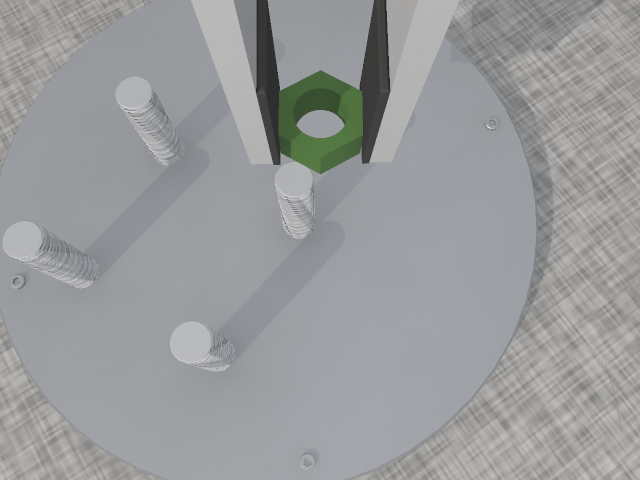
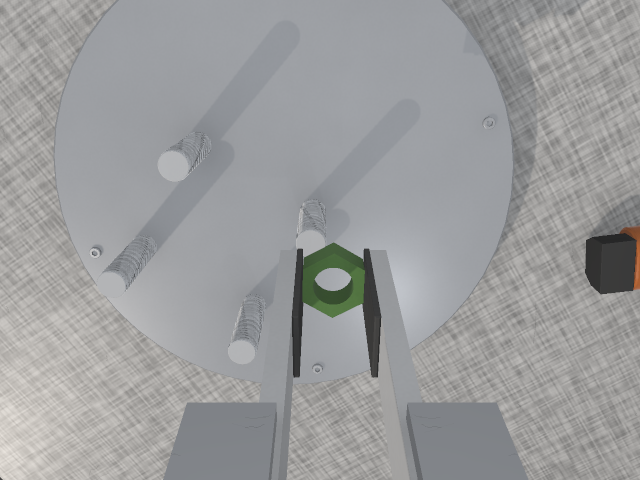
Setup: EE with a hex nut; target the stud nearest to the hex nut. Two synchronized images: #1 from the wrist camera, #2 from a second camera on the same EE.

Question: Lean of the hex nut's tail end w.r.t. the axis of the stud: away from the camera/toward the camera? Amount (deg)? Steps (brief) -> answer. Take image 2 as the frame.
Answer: If it were straight, the hex nut would be seen about 23° from end-on
It's seen about 24° from end-on
Its tail end leans 24 - 23 = 1° away from the camera, so its leading end points toward the camera
Answer: Away, 1°
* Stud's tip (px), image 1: (294, 178)
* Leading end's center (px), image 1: (320, 133)
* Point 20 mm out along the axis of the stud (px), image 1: (290, 142)
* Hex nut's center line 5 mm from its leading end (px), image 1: (320, 121)
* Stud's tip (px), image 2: (311, 244)
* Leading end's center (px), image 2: (332, 273)
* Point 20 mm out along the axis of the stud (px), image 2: (309, 268)
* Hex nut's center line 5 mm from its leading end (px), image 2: (333, 280)
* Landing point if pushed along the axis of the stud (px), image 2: (331, 243)
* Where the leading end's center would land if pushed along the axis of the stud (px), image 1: (320, 177)
